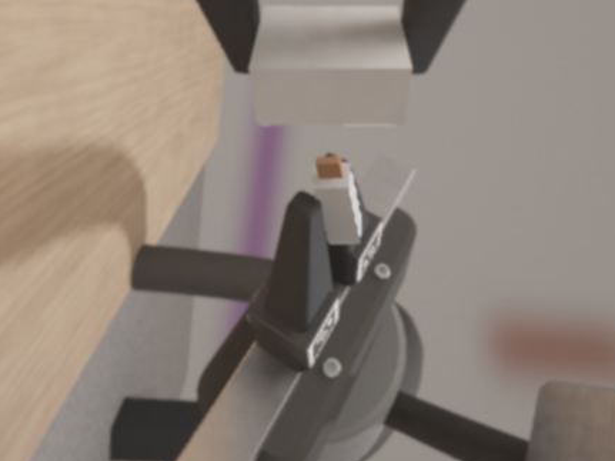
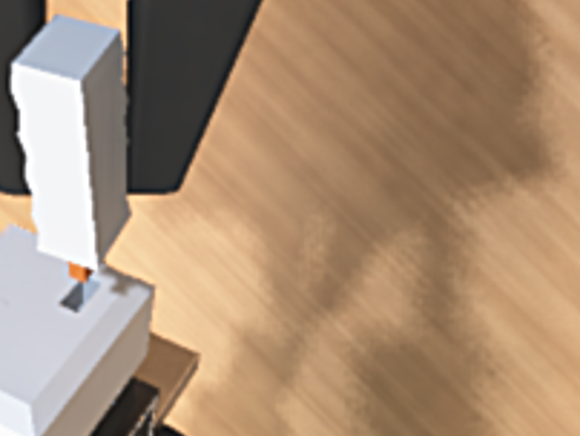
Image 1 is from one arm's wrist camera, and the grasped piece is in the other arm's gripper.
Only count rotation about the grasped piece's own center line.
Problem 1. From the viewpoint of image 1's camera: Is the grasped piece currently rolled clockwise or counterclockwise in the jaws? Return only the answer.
counterclockwise
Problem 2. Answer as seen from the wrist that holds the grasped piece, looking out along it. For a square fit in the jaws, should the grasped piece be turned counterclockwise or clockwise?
counterclockwise
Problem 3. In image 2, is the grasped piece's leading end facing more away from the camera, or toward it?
away
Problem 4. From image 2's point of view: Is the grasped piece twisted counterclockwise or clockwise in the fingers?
clockwise
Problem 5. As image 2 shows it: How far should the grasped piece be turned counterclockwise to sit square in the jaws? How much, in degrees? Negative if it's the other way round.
27
